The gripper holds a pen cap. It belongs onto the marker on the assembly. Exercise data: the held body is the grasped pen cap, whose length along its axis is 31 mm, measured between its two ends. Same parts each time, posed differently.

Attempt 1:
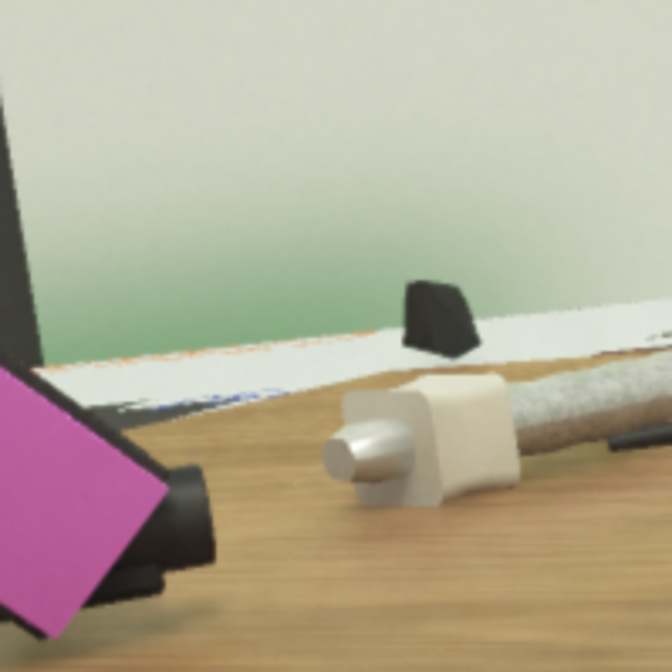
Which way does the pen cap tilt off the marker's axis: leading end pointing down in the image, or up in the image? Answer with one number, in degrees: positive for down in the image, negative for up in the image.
0

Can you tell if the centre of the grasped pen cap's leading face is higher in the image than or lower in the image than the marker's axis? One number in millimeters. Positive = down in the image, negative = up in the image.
0

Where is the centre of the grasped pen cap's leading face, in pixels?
[207, 513]

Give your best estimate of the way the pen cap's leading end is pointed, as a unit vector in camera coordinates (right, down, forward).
[0.95, -0.16, 0.28]

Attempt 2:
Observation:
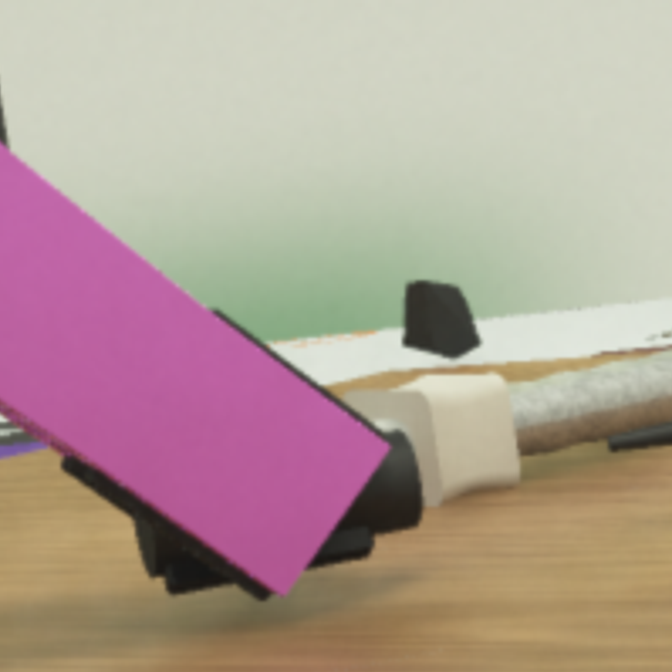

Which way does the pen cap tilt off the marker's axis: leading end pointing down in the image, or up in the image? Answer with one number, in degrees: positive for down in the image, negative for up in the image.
-1

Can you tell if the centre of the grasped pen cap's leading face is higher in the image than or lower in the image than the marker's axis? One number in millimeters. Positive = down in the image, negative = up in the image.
0

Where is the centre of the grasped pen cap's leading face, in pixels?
[408, 478]

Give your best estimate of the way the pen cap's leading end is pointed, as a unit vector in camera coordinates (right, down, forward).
[0.91, -0.16, 0.38]

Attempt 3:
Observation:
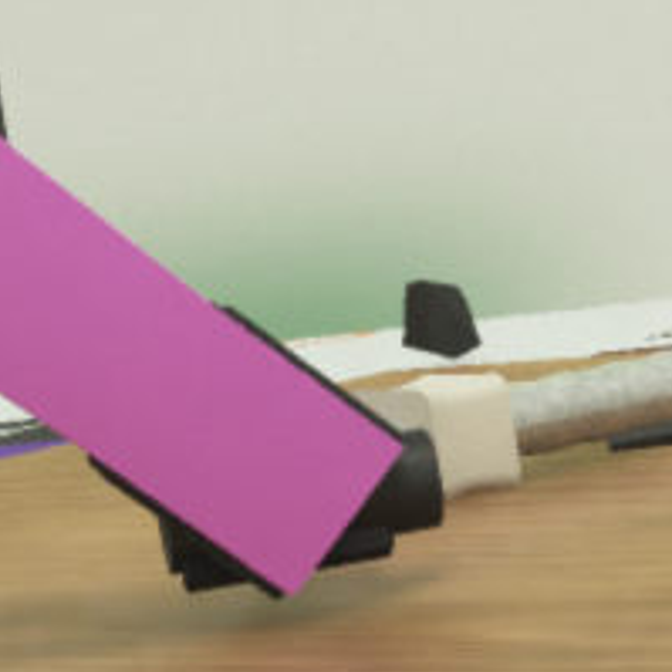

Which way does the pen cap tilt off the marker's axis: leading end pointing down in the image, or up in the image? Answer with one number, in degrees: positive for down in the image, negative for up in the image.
0

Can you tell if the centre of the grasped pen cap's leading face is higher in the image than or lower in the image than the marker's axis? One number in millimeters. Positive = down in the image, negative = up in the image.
0

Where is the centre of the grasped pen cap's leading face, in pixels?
[432, 477]

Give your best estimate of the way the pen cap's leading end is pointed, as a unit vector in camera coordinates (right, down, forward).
[0.94, -0.16, 0.29]

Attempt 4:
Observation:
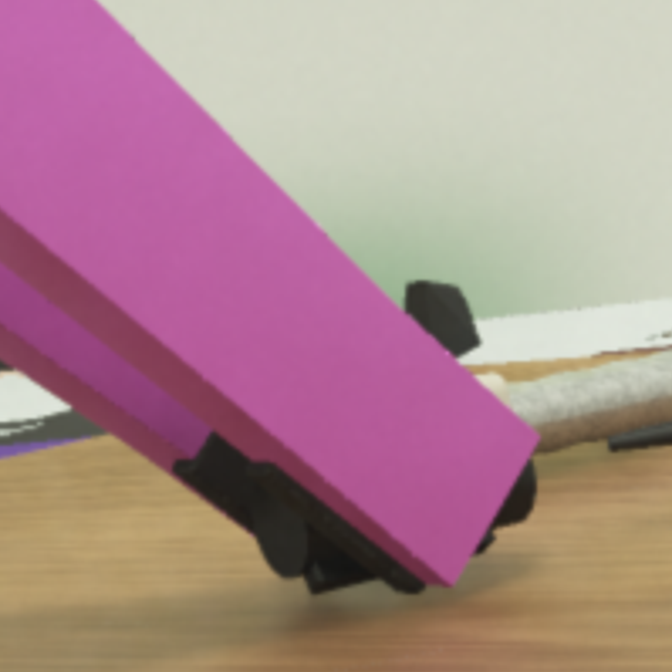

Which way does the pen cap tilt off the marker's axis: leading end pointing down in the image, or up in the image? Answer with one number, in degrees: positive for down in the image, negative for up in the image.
-2

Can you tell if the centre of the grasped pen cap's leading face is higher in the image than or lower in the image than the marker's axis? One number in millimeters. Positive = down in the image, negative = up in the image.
1

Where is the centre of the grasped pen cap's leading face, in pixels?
[509, 474]

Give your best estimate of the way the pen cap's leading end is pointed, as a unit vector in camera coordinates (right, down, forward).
[0.76, -0.16, 0.63]

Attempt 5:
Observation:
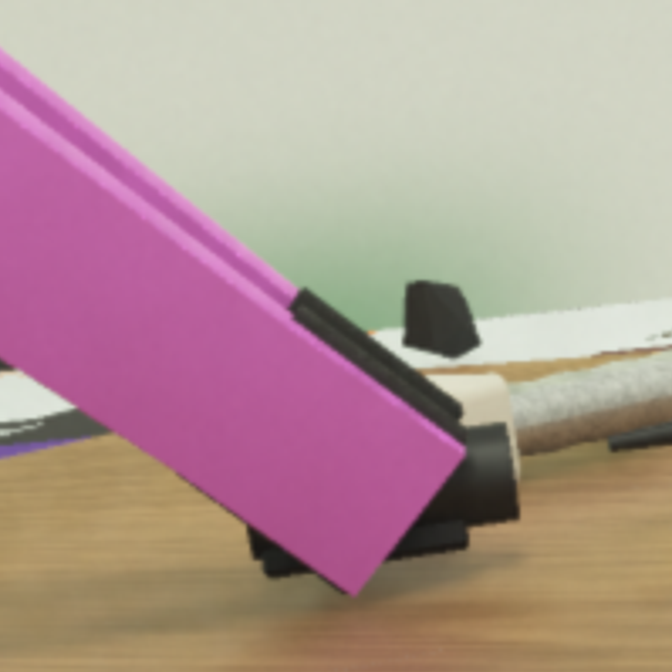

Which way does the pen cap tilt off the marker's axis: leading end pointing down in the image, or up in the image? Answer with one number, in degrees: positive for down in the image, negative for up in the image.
1

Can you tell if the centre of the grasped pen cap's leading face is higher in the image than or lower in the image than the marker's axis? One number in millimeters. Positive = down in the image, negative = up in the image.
1

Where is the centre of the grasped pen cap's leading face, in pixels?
[513, 470]

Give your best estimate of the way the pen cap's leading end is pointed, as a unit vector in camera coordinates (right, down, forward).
[0.98, -0.14, 0.13]

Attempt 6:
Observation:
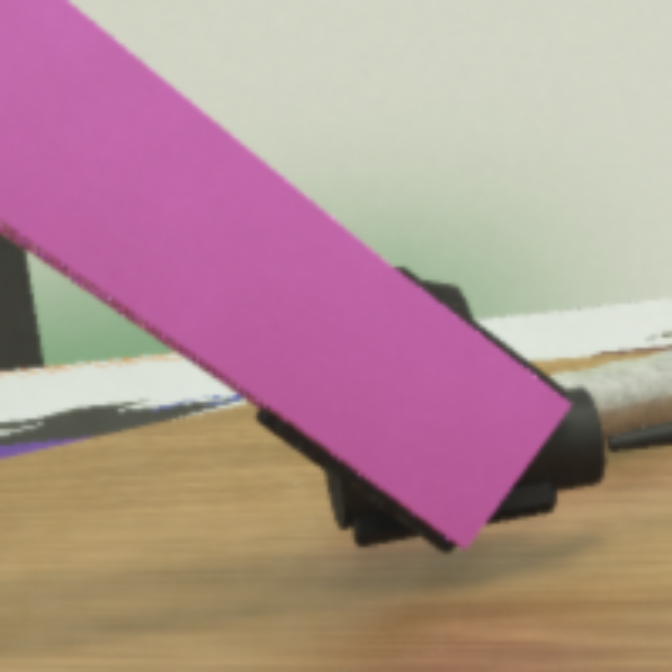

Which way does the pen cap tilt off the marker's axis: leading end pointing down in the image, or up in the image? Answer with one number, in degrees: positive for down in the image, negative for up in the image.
0

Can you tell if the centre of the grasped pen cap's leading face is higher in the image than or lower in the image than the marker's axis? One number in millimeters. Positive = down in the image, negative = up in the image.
-1

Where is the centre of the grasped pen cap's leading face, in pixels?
[592, 435]

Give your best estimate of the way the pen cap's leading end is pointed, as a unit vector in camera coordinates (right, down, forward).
[0.94, -0.16, 0.29]

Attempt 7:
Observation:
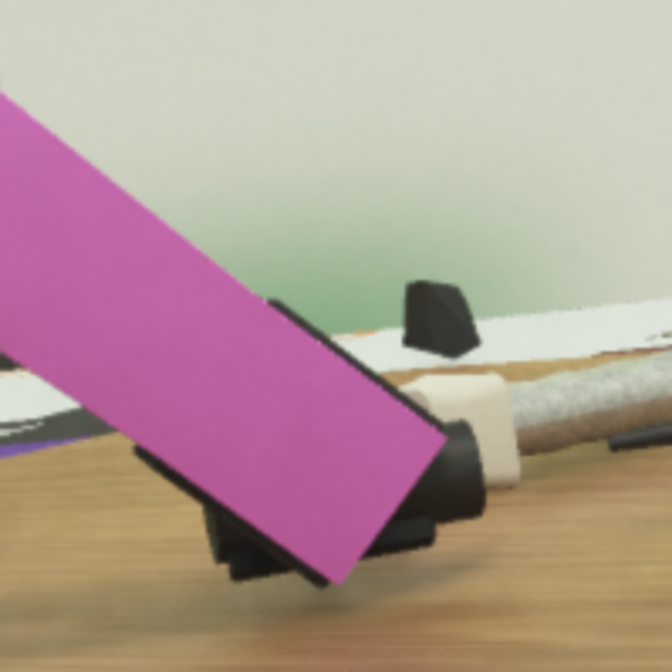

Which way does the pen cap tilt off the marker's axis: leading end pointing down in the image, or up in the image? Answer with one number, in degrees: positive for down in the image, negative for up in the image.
0

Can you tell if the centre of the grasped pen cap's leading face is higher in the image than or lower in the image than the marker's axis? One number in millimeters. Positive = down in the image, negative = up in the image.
0

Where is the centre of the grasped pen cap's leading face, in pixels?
[473, 468]

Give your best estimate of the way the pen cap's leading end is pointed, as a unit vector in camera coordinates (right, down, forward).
[0.94, -0.16, 0.29]

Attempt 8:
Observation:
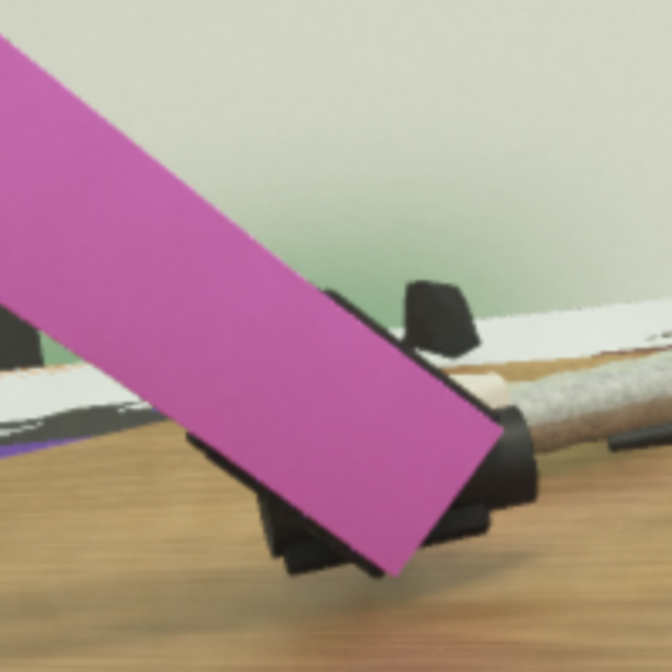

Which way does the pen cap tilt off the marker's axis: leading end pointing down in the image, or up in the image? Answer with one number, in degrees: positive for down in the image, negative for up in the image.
-2

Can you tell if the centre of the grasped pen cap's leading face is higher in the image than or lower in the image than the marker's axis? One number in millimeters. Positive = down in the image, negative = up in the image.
-1

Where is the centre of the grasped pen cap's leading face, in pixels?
[526, 453]

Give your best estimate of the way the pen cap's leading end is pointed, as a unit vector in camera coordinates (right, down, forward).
[0.94, -0.20, 0.27]
